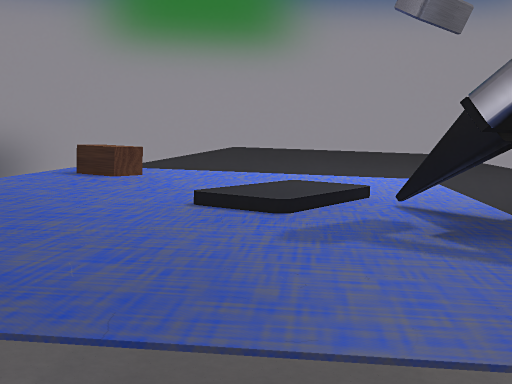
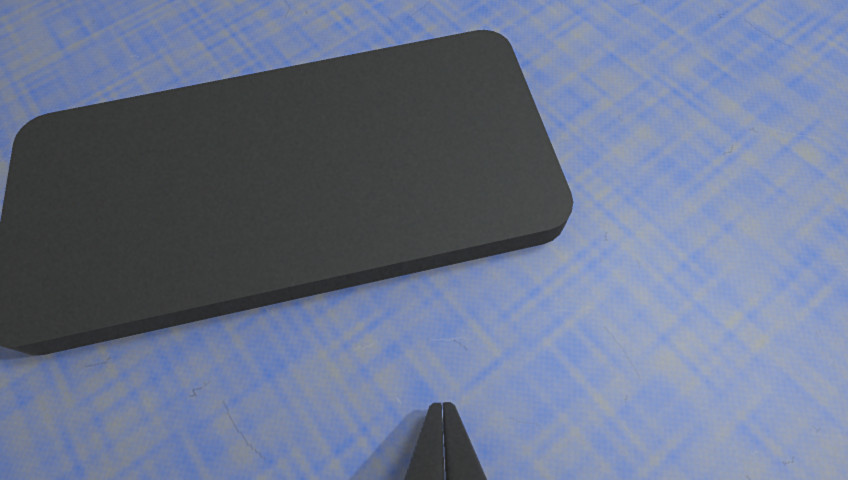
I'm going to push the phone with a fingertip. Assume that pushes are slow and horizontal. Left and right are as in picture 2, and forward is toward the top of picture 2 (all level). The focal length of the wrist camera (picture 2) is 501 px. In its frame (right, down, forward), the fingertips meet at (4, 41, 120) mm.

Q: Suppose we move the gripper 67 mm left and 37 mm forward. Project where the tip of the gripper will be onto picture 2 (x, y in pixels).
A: (196, 269)

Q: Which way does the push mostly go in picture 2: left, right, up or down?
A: left

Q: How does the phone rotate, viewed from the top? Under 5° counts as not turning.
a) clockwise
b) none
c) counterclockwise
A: a
